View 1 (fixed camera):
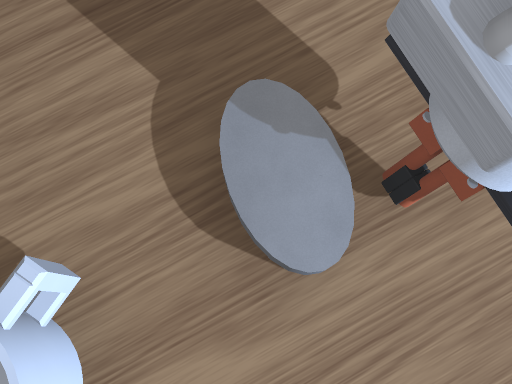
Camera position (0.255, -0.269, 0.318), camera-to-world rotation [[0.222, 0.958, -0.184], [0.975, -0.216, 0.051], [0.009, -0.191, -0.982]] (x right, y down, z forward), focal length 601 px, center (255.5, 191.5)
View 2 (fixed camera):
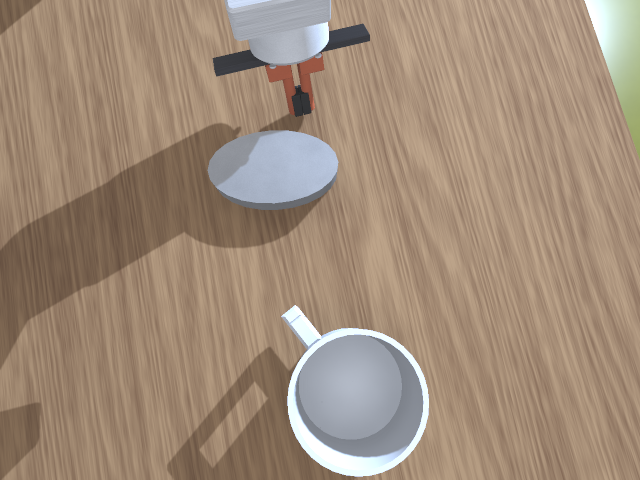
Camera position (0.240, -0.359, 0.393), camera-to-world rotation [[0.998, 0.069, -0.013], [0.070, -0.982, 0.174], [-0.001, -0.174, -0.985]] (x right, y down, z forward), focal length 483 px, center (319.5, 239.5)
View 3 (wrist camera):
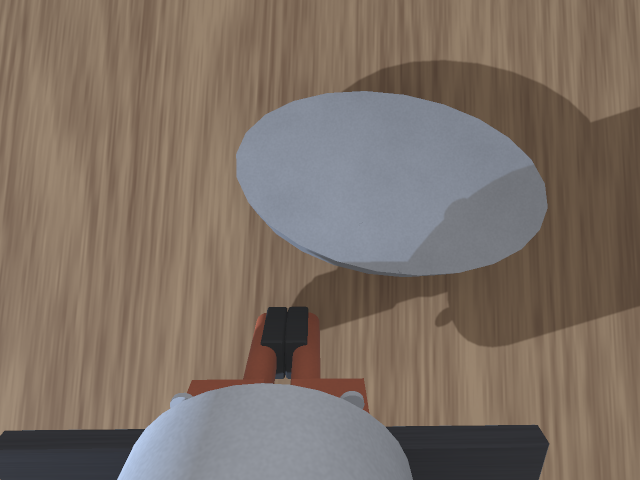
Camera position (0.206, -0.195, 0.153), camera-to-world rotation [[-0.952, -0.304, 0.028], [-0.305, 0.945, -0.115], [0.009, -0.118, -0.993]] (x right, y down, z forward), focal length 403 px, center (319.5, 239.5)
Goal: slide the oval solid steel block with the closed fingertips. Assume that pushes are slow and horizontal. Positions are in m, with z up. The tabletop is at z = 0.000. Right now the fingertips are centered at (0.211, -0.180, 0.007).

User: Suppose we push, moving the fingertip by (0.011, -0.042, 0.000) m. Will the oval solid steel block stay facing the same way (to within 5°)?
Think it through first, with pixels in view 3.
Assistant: The push goes from (288, 323) to (296, 205).
In view 3, it goes mostly up.
The center of mass is at (385, 188).
The push's line passes left of the center of mass.
Pushing up, left of the center of mass, turns it clockwise.
Answer: No
